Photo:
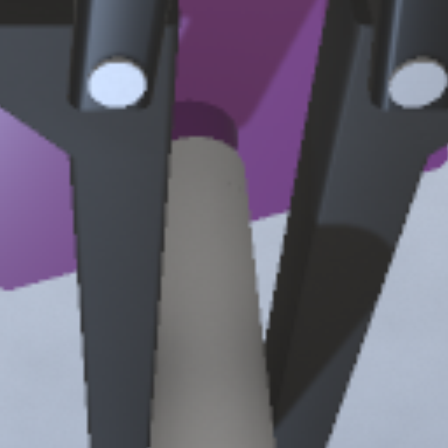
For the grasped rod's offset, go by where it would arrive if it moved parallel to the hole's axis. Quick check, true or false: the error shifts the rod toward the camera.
True
